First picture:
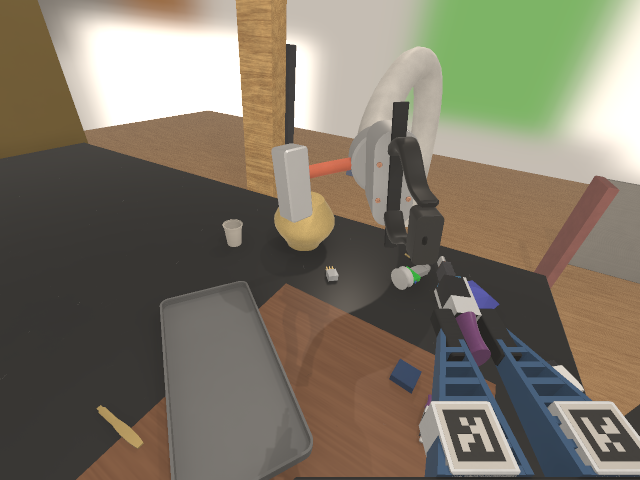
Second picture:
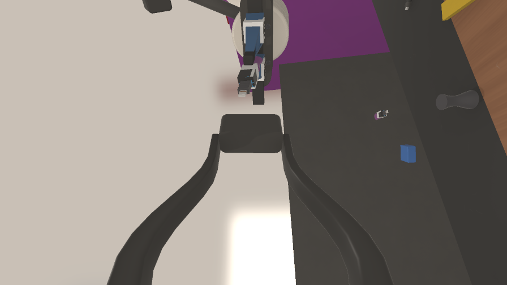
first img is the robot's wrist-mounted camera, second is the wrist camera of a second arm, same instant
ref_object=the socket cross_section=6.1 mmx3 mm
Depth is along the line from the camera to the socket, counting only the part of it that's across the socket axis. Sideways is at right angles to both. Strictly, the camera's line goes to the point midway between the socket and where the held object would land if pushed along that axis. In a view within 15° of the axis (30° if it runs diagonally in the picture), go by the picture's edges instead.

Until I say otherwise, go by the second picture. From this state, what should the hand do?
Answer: Swing the gripped piece's tail end 10 degrees to the left and 4 degrees away from the viewer, pivoting on its tip. Roll it 10 degrees anticlockwise, as seen from its tail end. Shift the gripped piece 6 mm to the right and 1 mm away from the viewer. Then slide it straight in.
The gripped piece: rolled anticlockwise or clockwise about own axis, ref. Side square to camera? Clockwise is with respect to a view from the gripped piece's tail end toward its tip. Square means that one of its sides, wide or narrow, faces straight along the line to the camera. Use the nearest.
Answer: Clockwise
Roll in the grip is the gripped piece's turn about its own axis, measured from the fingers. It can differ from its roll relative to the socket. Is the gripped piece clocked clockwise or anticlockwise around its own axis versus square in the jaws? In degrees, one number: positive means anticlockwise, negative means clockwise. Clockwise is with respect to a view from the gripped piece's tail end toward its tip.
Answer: -7
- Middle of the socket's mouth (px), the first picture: (424, 241)
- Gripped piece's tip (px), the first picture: (440, 259)
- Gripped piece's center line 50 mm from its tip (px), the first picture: (474, 354)
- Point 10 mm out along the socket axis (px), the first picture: (430, 250)
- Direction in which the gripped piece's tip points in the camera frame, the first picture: [0.07, -0.65, 0.76]
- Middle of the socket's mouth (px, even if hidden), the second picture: (250, 122)
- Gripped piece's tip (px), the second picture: (241, 95)
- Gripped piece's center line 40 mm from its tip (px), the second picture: (251, 67)
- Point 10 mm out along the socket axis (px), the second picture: (250, 112)
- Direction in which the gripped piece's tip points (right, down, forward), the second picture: [-0.17, 0.70, -0.69]
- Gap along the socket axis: 28 mm
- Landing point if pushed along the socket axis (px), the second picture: (240, 120)
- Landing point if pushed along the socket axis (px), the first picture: (424, 232)
